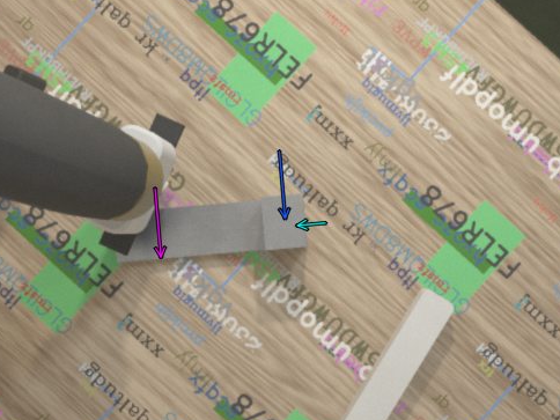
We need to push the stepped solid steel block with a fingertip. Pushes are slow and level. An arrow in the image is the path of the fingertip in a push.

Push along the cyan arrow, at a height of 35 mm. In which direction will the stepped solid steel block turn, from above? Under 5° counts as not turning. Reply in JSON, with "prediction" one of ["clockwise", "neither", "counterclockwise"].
{"prediction": "neither"}
